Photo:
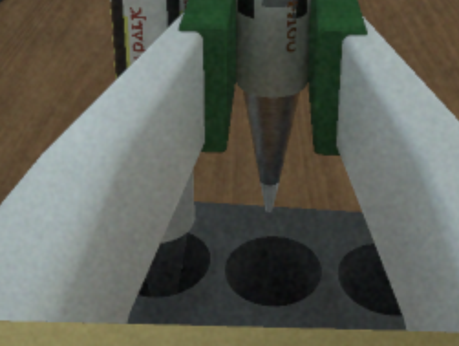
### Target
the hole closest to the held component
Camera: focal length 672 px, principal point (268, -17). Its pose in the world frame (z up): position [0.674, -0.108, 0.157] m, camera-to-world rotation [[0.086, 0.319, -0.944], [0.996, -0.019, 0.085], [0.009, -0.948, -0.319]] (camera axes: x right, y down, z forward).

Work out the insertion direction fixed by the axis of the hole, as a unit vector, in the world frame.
[0.00, 0.00, -1.00]

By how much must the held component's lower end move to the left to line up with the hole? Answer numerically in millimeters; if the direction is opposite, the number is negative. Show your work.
Bottom at (269, 209), hole at (273, 269)
Gap along the axis ≈ 11.6 mm
Pushed straight in, it lands at (268, 253)
Its miss has a component of 4.9 px to the left
Scale that way ≈ 4.5 px/mm
Offset = 4.9 / 4.5 = 1.1 mm
So: -1.1

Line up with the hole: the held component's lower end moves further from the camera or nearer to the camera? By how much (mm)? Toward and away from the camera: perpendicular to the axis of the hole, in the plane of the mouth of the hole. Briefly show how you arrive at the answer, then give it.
Bottom at (269, 209), hole at (273, 269)
Gap along the axis ≈ 11.6 mm
Pushed straight in, it lands at (268, 253)
Its miss has a component of 15.9 px further from the camera
Scale that way ≈ 3.2 px/mm
Offset = 15.9 / 3.2 = 5.0 mm
So: nearer, 5.0 mm

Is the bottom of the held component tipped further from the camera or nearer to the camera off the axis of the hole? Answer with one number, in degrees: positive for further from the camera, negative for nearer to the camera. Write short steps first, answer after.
If it were straight, the held component would be seen about 53° from end-on
It's seen about 52° from end-on
Its tail end leans 53 - 52 = 1° nearer to the camera, so its bottom points further from the camera
So: 1

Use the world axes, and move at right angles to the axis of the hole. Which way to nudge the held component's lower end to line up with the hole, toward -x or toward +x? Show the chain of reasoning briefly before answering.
Move to the right ≈ 1.1 mm, along [0.10, 1.00, 0.00]
Move further from the camera ≈ -5.0 mm, along [-1.00, 0.10, 0.00]
x: 1.1 × 0.1 + -5.0 × -1.0 = 5.1 mm
So: +x

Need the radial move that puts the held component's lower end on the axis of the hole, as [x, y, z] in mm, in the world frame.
[5.1, 0.6, 0.0]

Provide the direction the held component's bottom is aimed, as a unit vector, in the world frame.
[-0.02, -0.01, -1.00]
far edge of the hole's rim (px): (273, 236)
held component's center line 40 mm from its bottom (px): (272, 44)
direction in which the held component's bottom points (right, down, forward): [-0.02, 0.94, 0.33]
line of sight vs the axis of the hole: 48 degrees
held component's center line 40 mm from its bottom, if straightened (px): (270, 42)
